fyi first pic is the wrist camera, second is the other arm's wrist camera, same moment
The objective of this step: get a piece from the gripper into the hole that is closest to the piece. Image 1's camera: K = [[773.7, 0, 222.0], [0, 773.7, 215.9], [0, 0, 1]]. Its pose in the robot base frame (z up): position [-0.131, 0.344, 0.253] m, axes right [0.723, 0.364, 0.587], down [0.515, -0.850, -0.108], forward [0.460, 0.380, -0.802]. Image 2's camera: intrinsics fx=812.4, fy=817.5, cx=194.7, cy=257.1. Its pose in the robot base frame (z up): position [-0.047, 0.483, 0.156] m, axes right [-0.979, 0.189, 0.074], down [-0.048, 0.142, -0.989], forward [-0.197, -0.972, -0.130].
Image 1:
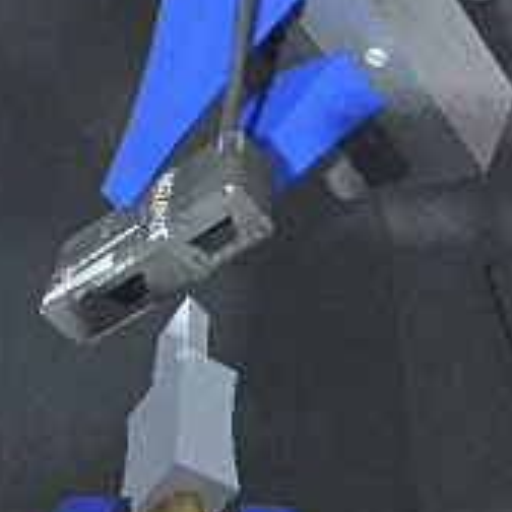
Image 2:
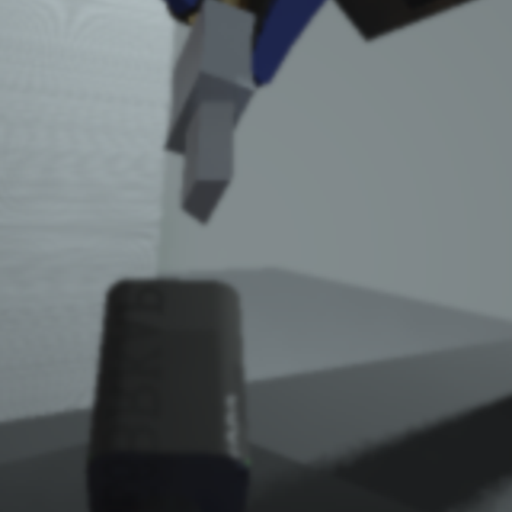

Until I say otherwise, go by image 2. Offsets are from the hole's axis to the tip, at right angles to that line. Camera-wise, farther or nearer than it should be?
Farther

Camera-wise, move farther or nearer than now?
Nearer

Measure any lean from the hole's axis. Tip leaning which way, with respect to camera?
Away from the camera.

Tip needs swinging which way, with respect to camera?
Toward the camera.

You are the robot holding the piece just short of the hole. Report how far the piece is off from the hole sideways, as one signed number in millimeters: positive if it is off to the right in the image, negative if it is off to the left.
+3.8 mm

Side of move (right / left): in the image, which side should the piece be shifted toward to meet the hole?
Left

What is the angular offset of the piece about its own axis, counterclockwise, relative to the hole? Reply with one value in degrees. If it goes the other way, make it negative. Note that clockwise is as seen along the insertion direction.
19

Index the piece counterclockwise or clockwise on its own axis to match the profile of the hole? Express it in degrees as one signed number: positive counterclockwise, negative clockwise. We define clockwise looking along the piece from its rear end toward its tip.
-19
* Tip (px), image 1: (186, 321)
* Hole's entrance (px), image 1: (216, 238)
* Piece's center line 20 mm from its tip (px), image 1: (180, 411)
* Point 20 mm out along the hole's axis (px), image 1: (210, 310)
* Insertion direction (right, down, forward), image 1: [0.05, -0.58, 0.82]
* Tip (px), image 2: (203, 199)
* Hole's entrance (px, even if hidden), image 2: (171, 328)
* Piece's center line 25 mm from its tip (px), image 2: (209, 88)
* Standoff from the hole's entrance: 25.0 mm
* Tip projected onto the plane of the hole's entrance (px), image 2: (204, 337)
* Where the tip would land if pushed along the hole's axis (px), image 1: (197, 228)

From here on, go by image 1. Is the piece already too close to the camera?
Yes

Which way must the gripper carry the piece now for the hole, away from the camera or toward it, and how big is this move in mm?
Away from the camera, 1.8 mm.

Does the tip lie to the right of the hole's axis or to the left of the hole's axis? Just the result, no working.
Left

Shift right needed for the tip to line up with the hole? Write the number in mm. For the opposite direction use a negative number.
3.6

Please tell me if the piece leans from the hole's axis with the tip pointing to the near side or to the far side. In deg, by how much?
6° to the far side

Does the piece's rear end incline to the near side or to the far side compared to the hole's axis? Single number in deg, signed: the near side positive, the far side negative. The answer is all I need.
6
